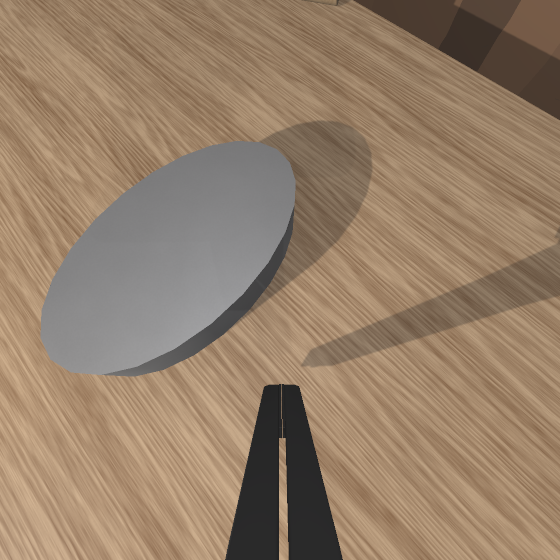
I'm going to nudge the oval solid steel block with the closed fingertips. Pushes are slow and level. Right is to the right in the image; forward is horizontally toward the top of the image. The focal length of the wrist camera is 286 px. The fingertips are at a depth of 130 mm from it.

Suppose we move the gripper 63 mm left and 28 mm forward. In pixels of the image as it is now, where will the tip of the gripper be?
[152, 326]

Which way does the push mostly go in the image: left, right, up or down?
left

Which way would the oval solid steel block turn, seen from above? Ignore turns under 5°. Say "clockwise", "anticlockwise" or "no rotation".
clockwise
